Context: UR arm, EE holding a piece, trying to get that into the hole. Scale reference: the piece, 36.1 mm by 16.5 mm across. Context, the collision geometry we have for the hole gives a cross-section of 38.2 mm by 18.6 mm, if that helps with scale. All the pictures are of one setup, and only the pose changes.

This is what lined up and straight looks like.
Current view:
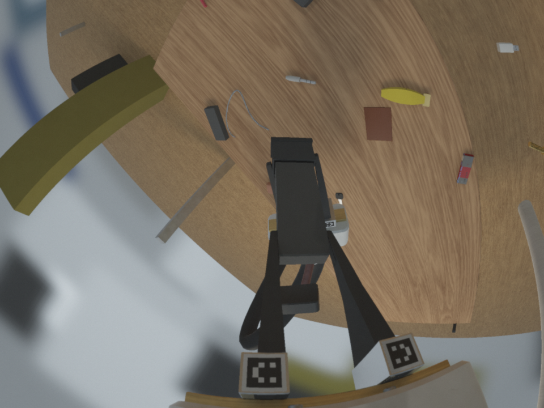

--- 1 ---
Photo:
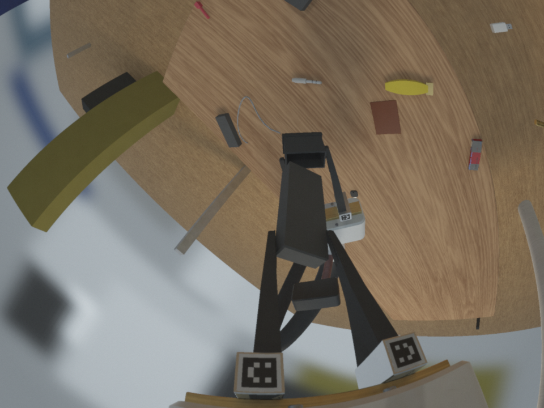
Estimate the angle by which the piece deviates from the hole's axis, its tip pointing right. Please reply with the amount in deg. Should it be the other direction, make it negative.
5
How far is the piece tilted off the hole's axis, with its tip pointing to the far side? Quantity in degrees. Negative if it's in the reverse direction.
4
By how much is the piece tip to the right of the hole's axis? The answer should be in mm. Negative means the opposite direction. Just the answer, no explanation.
-6.3
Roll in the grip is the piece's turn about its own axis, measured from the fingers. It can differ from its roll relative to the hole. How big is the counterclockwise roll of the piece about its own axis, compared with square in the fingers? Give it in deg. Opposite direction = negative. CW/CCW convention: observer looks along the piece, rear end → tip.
-24
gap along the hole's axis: 10.5 mm

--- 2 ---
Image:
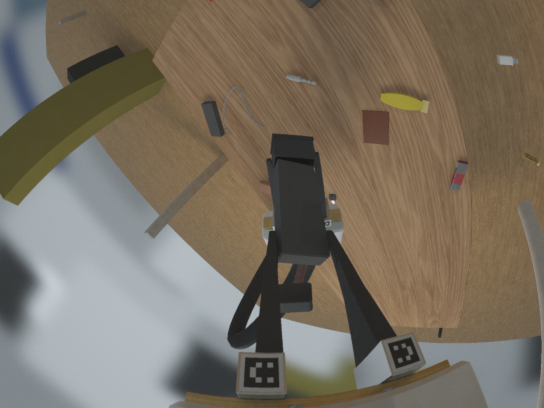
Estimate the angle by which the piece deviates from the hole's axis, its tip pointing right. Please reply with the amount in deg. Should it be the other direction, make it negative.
0
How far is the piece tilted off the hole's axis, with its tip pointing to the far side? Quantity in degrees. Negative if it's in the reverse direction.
0
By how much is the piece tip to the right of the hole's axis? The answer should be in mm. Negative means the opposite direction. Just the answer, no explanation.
-1.3
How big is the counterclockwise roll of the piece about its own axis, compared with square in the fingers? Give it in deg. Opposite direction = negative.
-14
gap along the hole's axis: 1.9 mm

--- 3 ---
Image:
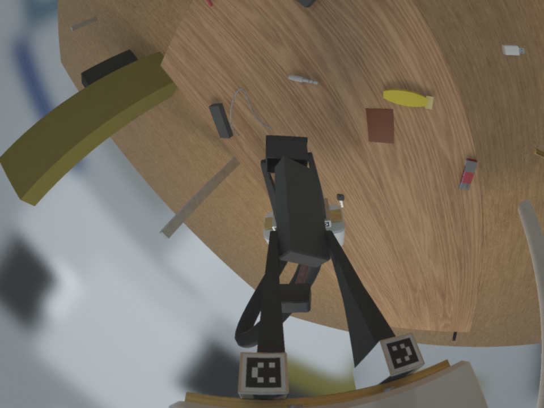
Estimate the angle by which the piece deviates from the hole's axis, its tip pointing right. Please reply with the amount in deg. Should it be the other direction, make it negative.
-3
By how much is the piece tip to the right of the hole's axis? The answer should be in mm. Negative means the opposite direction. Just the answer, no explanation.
8.0
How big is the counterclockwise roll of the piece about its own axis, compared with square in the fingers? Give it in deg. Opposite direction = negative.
-29
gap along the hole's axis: 2.1 mm

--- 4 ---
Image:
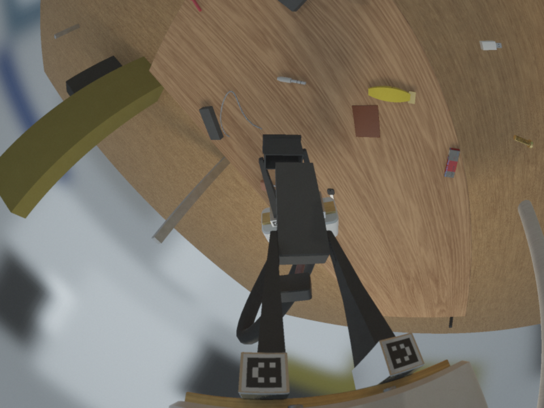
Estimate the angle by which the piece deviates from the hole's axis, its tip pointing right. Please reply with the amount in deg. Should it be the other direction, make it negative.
2
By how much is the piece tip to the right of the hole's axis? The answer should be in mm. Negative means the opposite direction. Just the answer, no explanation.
9.3
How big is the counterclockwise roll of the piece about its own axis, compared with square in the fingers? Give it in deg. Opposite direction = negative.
1
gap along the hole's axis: 19.3 mm

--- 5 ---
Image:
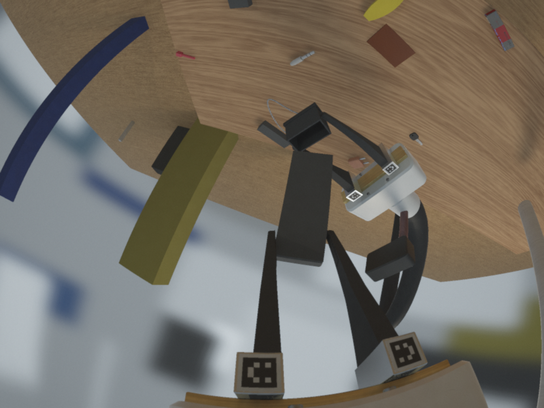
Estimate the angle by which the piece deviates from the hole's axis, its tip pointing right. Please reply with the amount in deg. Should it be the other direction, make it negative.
15
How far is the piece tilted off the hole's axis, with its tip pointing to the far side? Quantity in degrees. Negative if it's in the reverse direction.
-10
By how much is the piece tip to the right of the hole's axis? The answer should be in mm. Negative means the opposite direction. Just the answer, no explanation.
-1.1
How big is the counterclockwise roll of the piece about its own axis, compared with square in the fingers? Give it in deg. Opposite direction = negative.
8
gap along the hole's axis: 28.1 mm

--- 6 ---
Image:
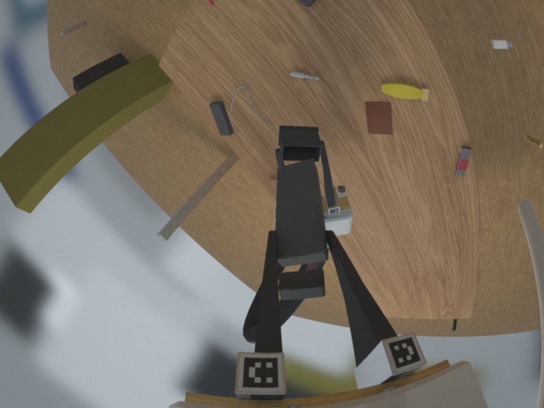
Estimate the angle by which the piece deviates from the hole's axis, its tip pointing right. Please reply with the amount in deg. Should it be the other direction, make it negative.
3
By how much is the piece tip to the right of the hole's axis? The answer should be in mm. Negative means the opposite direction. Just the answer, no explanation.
-6.1
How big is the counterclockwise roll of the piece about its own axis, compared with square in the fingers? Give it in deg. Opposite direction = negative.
24
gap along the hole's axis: 20.7 mm

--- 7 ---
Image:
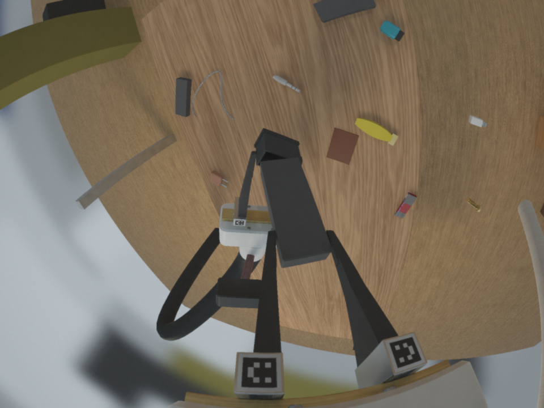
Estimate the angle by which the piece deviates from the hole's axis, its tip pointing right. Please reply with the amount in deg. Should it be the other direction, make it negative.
-7
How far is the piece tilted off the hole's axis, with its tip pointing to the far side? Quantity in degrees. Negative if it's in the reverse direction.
-4
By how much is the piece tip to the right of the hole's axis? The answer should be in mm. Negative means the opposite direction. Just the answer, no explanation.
-0.8
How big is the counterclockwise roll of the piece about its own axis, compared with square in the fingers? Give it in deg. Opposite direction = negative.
0
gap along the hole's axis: 8.4 mm
